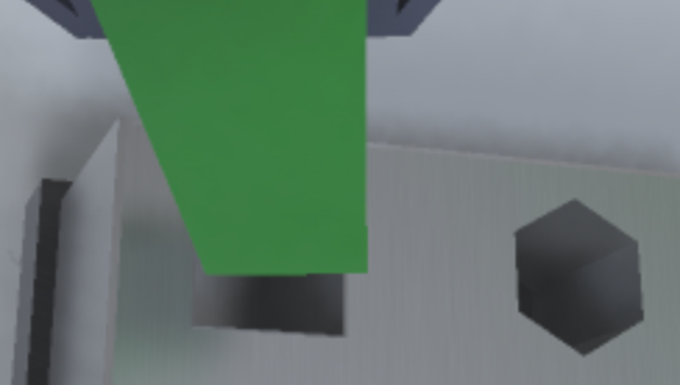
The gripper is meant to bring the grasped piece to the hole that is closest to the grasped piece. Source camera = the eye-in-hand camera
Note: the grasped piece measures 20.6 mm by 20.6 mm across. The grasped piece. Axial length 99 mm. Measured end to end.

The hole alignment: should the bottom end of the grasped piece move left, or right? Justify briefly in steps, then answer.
Leading end at (287, 197), hole at (271, 252)
Gap along the axis ≈ 28.8 mm
Pushed straight in, it lands at (230, 245)
Its miss has a component of 41.7 px left
Scale that way ≈ 6.57 px/mm
Offset = 41.7 / 6.57 = 6.3 mm
Final answer: right
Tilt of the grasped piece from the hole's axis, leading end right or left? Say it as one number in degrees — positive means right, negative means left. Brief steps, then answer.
Leading end at (287, 197)
50 mm back along its center line: (264, 65)
If it were straight, that would be at (429, 77)
The difference has a component of 156.6 px left
At about 9.28 px/mm, that's 156.6 / 9.28 = 16.9 mm
Its tail end leans asin(16.9 / 50) = 20° that way, so its leading end points right
Final answer: 20
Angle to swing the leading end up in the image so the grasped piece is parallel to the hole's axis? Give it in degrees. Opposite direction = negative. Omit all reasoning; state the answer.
0
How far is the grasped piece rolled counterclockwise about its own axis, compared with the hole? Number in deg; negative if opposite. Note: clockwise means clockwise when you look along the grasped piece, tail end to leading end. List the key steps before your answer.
Across its leading end, its midline runs from (215, 197) to (360, 196)
Matched to the hole, that would run from (215, 197) to (360, 196)
So it's rolled about 0°
Final answer: 0
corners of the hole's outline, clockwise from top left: (199, 170), (344, 183), (345, 334), (193, 325)
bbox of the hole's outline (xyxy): [193, 170, 345, 334]
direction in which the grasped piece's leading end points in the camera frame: [0.02, 0.40, 0.92]
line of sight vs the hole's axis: 21°
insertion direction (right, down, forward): [-0.32, 0.37, 0.87]
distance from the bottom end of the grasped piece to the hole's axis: 6.4 mm
